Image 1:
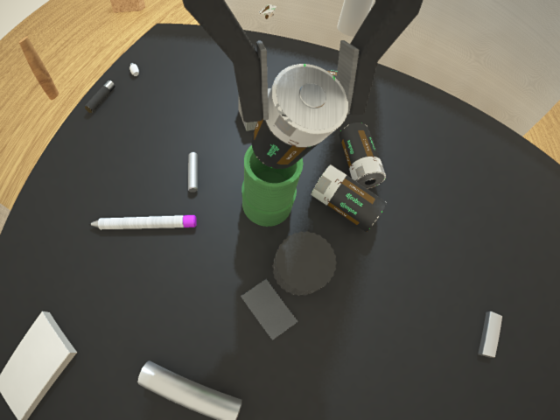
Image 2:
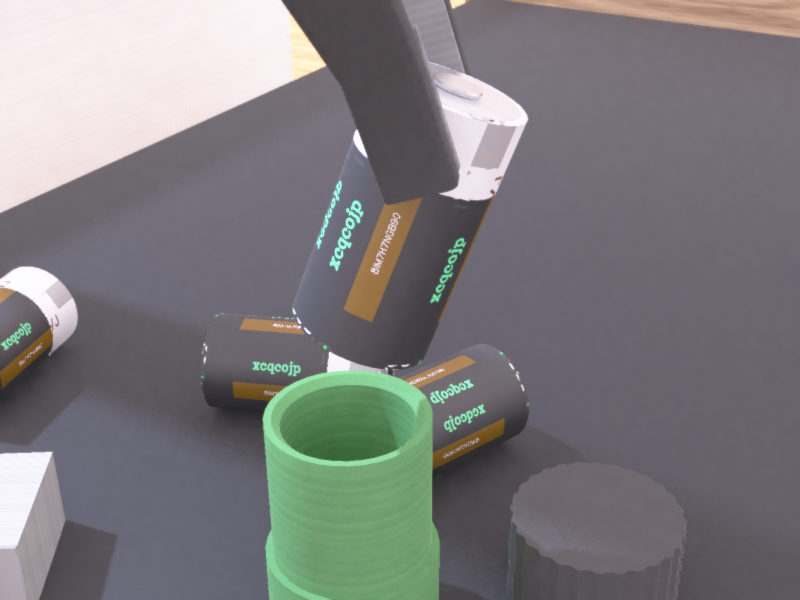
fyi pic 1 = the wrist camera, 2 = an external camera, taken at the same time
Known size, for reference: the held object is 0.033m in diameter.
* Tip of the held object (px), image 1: (278, 143)
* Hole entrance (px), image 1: (273, 160)
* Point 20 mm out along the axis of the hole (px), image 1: (276, 142)
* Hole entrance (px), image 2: (348, 415)
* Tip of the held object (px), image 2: (359, 329)
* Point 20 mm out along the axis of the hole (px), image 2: (345, 344)
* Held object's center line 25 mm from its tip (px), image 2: (396, 236)
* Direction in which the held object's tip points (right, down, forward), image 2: [-0.35, 0.84, 0.42]
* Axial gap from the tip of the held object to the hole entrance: 24 mm
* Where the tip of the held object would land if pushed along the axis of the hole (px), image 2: (361, 416)
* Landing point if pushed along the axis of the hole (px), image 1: (274, 165)

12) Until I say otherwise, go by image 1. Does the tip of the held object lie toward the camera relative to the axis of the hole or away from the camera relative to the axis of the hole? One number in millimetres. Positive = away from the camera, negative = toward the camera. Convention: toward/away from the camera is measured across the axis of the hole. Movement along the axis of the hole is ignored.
-3

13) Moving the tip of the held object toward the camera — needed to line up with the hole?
No

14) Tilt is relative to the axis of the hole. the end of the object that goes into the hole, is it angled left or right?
left

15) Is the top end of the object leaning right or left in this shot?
Right.

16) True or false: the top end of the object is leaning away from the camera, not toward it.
False

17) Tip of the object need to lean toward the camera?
Yes

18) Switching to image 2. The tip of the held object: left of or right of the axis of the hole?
Right

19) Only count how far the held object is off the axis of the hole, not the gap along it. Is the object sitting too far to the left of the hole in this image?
No
